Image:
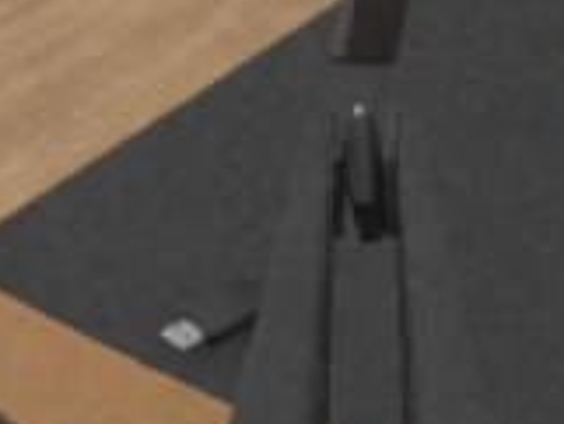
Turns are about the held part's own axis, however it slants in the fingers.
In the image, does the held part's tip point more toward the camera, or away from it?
Away

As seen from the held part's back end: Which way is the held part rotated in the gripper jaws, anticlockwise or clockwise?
Anticlockwise
